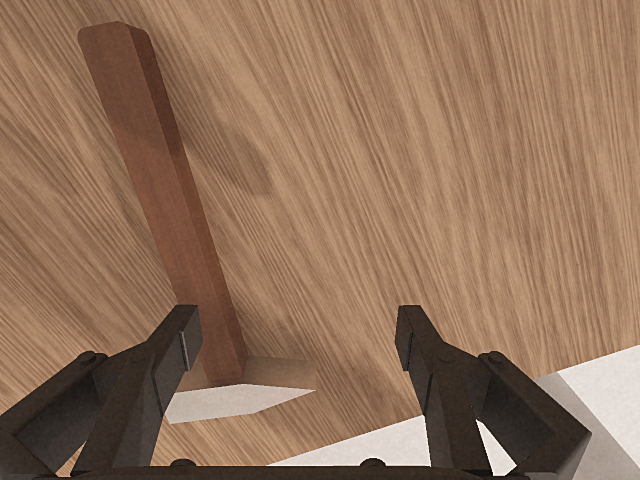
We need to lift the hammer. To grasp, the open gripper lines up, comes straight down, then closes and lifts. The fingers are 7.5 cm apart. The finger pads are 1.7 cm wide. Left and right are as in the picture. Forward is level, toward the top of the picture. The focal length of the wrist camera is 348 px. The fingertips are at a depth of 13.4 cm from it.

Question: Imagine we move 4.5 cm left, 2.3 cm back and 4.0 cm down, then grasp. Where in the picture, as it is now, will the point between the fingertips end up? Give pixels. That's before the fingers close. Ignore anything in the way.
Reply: (216, 312)

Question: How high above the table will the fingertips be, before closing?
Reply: 0.6 cm

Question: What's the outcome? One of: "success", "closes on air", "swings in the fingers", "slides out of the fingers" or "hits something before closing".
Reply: success
